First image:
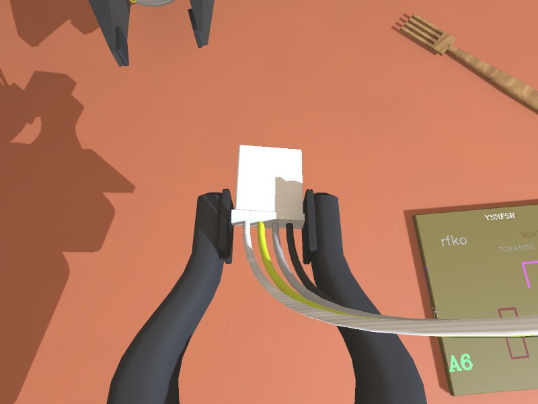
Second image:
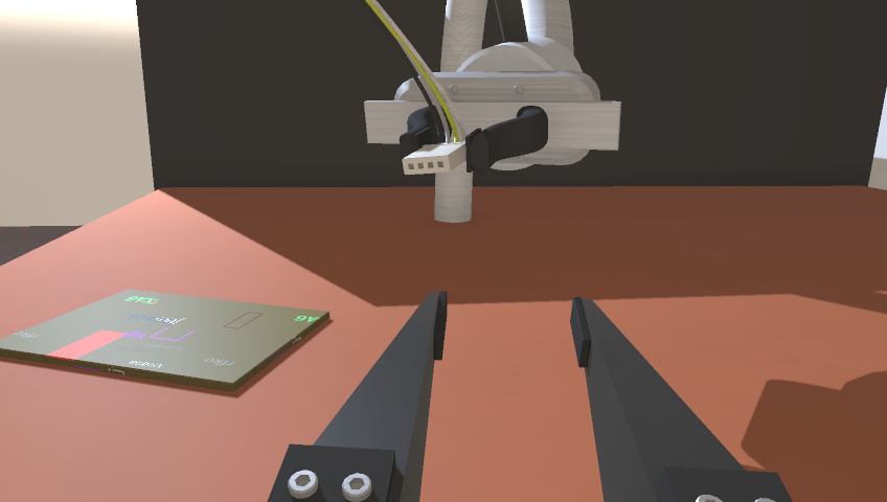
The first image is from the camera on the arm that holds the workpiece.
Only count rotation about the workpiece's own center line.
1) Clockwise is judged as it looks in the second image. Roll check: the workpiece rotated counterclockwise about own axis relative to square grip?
yes
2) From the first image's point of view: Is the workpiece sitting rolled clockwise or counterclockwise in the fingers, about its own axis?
clockwise
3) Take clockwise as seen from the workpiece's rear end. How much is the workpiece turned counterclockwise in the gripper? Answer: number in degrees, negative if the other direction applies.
-6
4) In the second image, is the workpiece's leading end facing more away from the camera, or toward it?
toward
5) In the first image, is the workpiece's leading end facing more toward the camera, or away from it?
away
